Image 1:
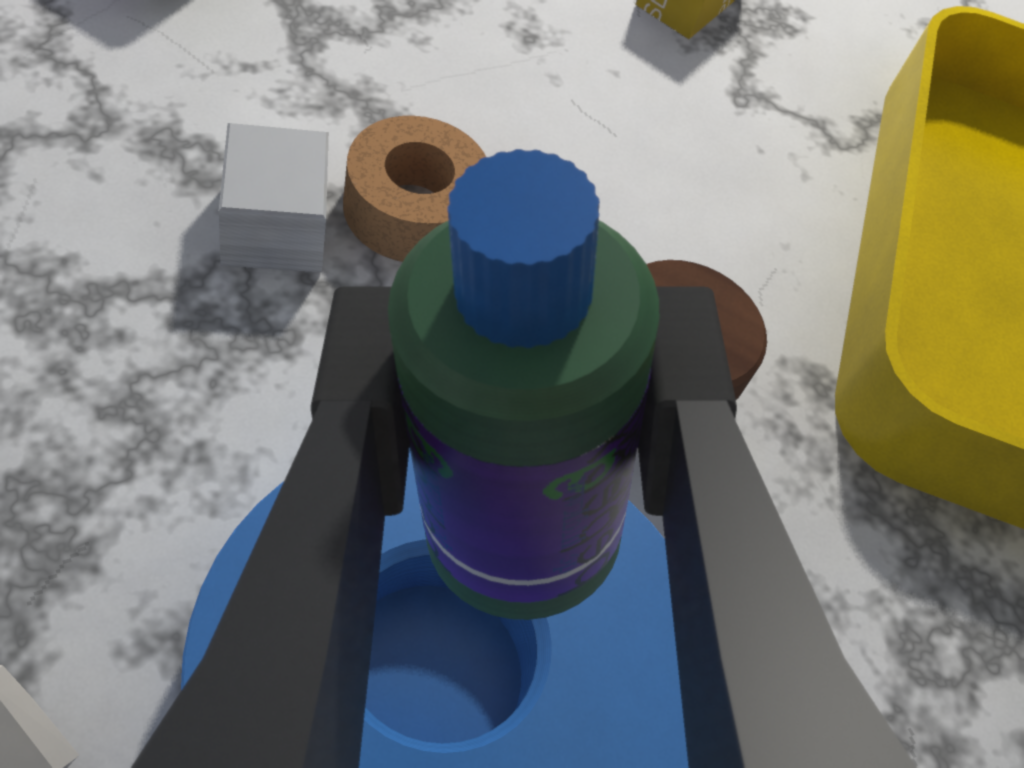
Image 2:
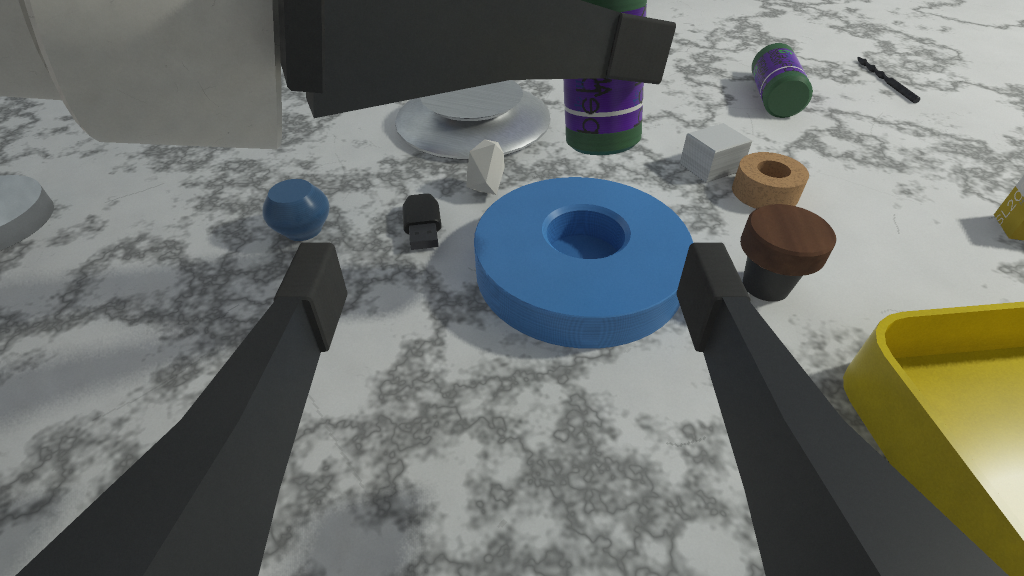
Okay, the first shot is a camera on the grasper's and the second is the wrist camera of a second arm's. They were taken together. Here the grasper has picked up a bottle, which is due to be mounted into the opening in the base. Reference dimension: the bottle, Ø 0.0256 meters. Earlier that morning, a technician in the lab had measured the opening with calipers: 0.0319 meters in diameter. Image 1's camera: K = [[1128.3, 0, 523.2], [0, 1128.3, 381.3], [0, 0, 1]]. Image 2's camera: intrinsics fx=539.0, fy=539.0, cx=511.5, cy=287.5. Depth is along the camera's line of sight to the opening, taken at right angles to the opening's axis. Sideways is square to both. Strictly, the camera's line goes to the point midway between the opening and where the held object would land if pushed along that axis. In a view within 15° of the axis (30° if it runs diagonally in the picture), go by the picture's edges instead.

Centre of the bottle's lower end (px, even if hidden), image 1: (523, 532)
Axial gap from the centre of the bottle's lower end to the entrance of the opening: 41 mm
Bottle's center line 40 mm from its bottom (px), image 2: (603, 15)
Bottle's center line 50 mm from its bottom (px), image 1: (523, 309)
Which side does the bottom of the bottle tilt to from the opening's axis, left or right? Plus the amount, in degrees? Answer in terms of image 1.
Right, 10.3°
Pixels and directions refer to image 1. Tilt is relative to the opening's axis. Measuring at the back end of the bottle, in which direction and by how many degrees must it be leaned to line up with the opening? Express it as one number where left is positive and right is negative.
-10.3°
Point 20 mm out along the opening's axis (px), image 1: (462, 591)
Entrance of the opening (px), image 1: (443, 640)
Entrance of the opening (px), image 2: (586, 229)
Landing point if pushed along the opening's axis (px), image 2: (591, 237)
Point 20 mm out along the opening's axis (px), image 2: (590, 188)
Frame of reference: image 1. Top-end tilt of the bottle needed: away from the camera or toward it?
The top end needs tilting 4.8° away from the camera.
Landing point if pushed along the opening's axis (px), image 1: (473, 643)
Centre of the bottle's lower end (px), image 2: (603, 143)
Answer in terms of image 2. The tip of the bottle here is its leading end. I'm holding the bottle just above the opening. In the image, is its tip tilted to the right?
Yes
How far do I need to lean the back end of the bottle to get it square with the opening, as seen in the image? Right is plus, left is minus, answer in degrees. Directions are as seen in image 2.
6.9°
